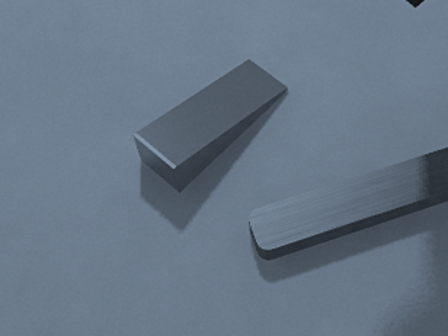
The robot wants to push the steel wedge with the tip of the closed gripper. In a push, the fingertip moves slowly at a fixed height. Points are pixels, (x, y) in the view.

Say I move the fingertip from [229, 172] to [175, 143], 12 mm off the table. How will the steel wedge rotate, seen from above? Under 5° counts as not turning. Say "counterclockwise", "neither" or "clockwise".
clockwise
